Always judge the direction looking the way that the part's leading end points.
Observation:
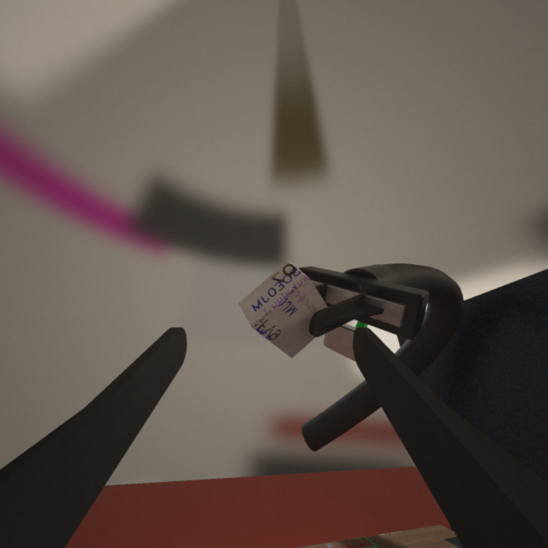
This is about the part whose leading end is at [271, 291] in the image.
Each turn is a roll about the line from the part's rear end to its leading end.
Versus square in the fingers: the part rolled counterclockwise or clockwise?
counterclockwise
